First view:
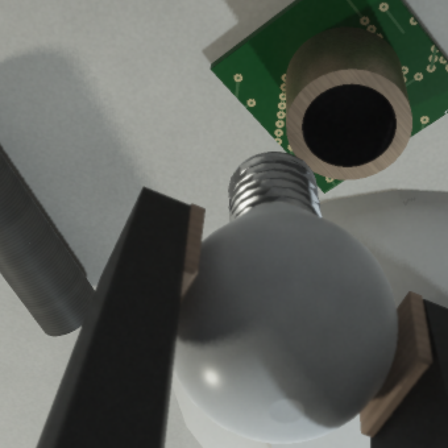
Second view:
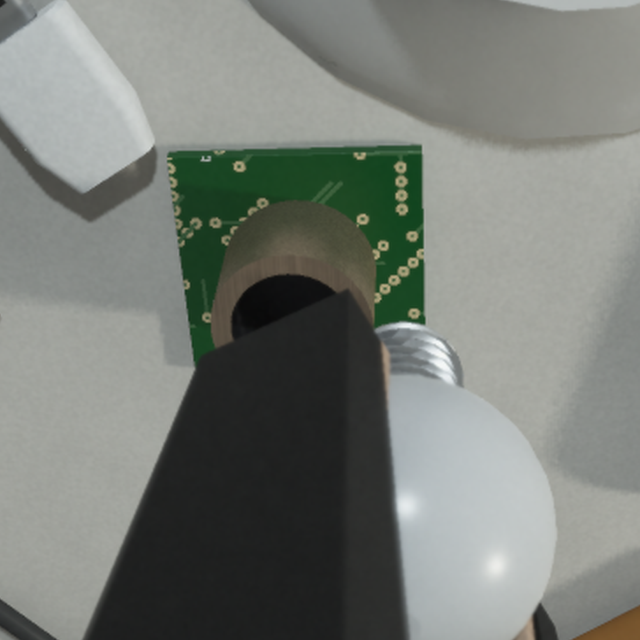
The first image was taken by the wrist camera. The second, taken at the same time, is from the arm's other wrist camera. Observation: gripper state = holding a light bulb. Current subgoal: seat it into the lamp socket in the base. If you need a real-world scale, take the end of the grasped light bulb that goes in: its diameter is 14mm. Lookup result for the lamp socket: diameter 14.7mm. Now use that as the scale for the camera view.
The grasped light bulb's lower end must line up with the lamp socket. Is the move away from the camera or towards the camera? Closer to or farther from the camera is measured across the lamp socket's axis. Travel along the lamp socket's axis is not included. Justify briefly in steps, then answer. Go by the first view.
The first view: leading end at (273, 186), lamp socket at (349, 126)
The second view: leading end at (403, 372), lamp socket at (292, 328)
Let g be the gap along the axis, d the offset away from the first view's camera, and s the offset to the right in the first view
s ≈ -12.3 mm
In the first view it looks 7.6 mm out along the axis: 0.5 g + 0.86 d + 0.07 s = 7.6
In the second view it looks 3.1 mm out along the axis: 0.5 g - 0.79 d - 0.35 s = 3.1
Solving: g = 6.8 mm, d = 5.9 mm
Final answer: Towards
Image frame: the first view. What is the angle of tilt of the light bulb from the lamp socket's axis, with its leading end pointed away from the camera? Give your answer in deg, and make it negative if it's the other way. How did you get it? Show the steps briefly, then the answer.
Leading end at (273, 186)
30 mm back along its center line: (280, 317)
If it were straight, that would be at (272, 311)
The difference has a component of 6.0 px away from the camera
At about 5.84 px/mm, that's 6.0 / 5.84 = 1.0 mm
Its tail end leans asin(1.0 / 30) = 2° that way, so its leading end points towards the camera
Final answer: -2
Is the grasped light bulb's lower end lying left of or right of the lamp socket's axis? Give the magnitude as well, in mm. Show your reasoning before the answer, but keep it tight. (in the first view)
Leading end at (273, 186), lamp socket at (349, 126)
Gap along the axis ≈ 6.8 mm
Pushed straight in, it lands at (273, 163)
Its miss has a component of 78.0 px left
Scale that way ≈ 6.36 px/mm
Offset = 78.0 / 6.36 = 12.3 mm
Final answer: 12.3 mm left
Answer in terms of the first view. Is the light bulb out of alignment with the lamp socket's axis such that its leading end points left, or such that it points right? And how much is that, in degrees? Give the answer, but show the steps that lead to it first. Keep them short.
Leading end at (273, 186)
30 mm back along its center line: (280, 317)
If it were straight, that would be at (272, 311)
The difference has a component of 7.8 px right
At about 7.61 px/mm, that's 7.8 / 7.61 = 1.0 mm
Its tail end leans asin(1.0 / 30) = 2° that way, so its leading end points left
Final answer: 2 degrees left
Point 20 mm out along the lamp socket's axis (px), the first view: (357, 198)
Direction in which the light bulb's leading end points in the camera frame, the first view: [-0.03, -0.64, 0.77]
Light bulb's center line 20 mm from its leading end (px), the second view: (401, 465)
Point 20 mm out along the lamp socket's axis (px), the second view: (278, 421)
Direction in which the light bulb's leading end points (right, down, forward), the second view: [0.03, -0.55, 0.83]
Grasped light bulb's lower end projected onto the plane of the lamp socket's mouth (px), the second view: (404, 342)
